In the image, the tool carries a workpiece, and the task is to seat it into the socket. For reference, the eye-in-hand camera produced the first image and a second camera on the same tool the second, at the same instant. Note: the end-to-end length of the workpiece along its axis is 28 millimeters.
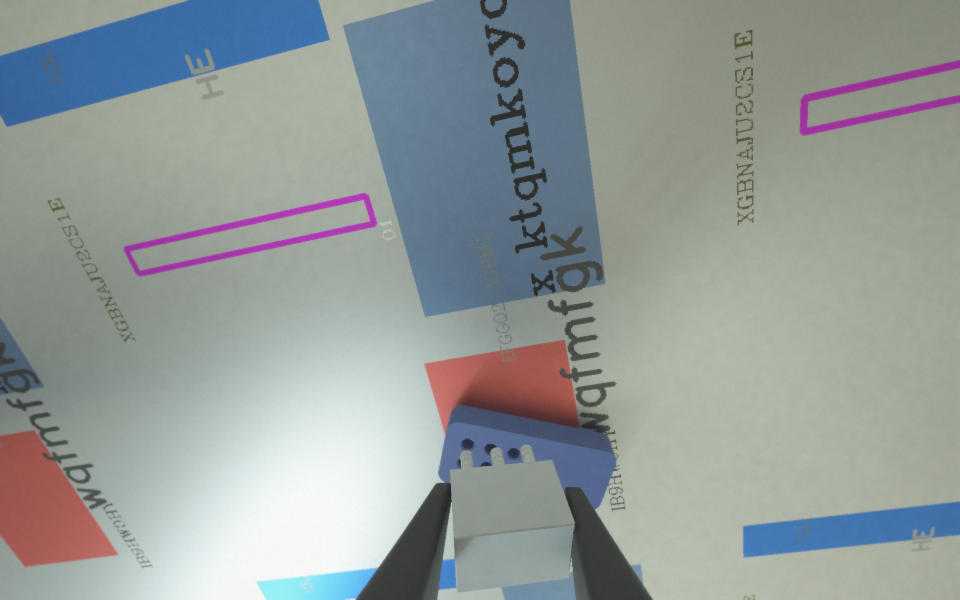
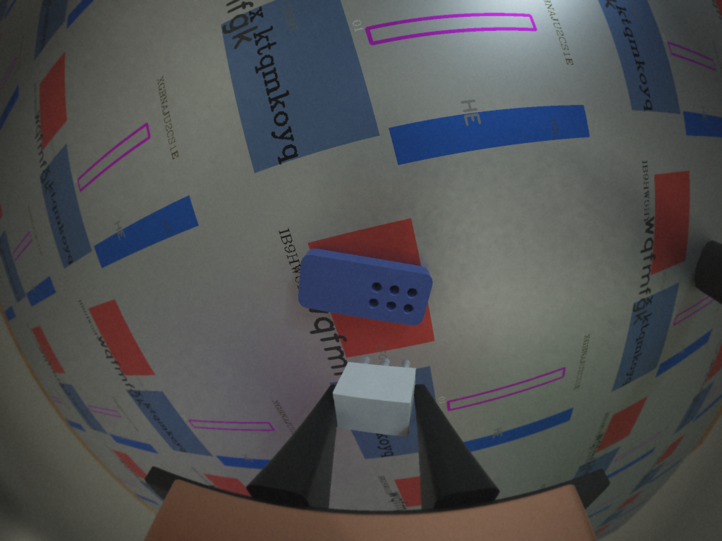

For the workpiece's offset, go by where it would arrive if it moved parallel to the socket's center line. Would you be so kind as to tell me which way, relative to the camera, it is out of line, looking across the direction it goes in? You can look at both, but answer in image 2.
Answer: Away from the camera
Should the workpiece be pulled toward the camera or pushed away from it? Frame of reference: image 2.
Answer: pulled
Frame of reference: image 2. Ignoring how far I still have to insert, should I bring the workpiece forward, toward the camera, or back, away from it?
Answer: I should bring it forward.
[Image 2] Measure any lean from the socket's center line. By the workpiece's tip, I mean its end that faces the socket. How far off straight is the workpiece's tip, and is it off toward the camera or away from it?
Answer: 4°, away from the camera
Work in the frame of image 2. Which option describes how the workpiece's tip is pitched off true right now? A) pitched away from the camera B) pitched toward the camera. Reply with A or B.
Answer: A
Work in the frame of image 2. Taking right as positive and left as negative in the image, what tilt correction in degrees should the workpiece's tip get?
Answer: -10°
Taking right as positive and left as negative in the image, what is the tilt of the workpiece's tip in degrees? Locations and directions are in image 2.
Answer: 10°
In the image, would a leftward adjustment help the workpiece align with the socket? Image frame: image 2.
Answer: No
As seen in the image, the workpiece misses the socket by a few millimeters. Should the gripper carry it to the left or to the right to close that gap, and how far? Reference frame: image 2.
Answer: To the right, 4.1 mm
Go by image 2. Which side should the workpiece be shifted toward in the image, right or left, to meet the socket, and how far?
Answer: Right, 4.1 mm
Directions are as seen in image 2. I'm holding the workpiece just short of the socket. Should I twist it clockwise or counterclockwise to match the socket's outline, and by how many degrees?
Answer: Clockwise, 12 degrees.
